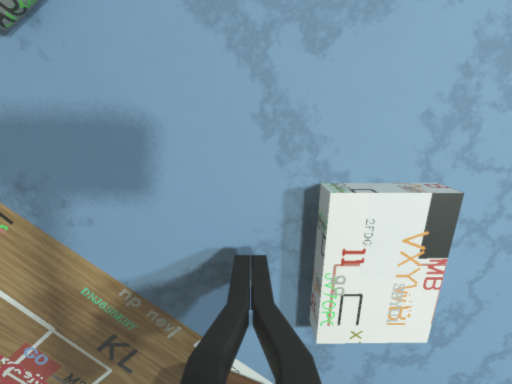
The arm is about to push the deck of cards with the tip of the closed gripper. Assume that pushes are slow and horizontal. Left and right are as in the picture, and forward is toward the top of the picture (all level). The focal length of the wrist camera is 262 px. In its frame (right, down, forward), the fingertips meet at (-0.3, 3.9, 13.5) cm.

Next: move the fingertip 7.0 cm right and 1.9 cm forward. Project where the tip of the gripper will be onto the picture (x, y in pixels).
(390, 231)

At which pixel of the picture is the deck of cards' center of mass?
(375, 265)

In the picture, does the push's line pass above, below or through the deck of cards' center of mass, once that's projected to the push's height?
Above it

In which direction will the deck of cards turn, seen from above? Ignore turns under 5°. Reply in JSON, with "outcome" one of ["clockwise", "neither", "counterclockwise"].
{"outcome": "clockwise"}
